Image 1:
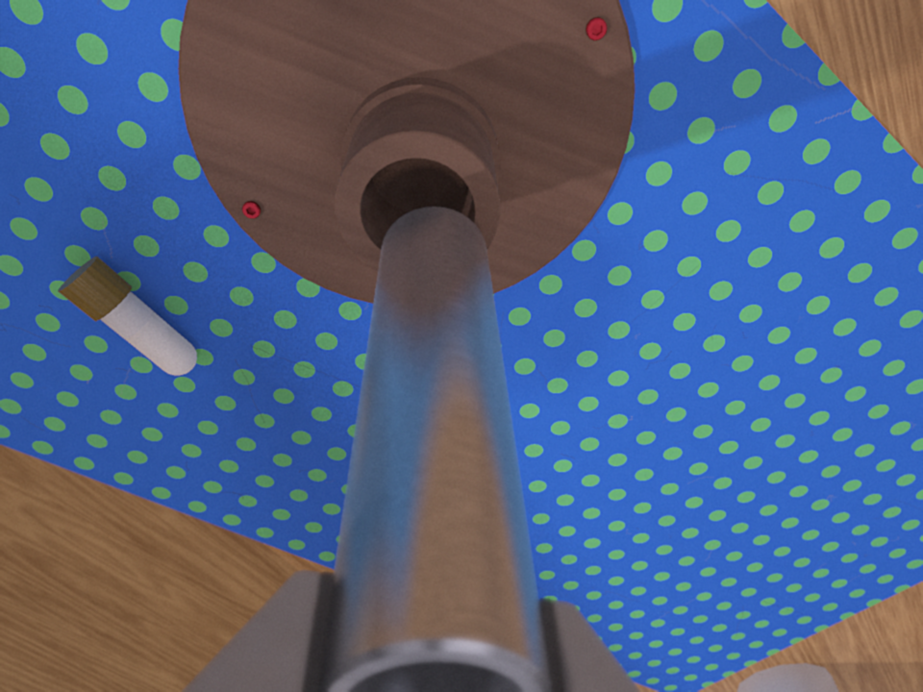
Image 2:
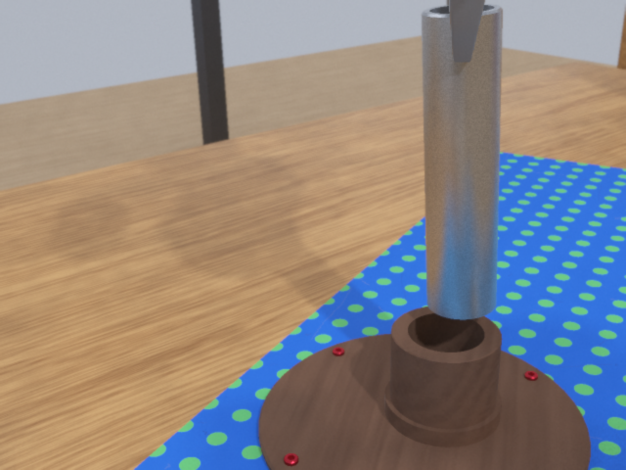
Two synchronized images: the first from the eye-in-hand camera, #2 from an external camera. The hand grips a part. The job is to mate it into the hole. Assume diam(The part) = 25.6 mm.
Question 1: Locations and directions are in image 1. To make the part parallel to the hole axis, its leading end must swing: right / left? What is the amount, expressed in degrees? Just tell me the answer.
0°
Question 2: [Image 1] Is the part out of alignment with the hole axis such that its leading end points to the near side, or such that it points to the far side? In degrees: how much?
far side, 3°
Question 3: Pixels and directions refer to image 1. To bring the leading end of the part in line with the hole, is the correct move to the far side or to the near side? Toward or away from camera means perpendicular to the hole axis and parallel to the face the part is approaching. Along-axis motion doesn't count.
near side
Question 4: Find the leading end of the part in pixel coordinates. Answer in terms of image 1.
(434, 256)
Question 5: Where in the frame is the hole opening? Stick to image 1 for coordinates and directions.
(417, 213)
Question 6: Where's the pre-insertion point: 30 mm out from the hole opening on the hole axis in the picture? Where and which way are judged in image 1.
(413, 278)
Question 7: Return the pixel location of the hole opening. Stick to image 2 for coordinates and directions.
(445, 331)
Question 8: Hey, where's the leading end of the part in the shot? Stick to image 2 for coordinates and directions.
(461, 302)
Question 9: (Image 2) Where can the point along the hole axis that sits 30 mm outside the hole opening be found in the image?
(449, 259)
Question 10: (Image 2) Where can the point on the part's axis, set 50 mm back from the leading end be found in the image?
(461, 176)
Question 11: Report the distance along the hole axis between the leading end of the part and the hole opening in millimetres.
10 mm
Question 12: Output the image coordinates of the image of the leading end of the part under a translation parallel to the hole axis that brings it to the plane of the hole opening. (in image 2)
(459, 325)
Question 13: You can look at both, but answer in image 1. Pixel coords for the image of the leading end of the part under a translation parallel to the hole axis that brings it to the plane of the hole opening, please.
(434, 236)
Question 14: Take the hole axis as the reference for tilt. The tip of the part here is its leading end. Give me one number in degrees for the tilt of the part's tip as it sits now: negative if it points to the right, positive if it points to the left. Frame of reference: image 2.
-3°
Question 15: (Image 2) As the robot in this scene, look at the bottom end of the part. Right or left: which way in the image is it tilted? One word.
right
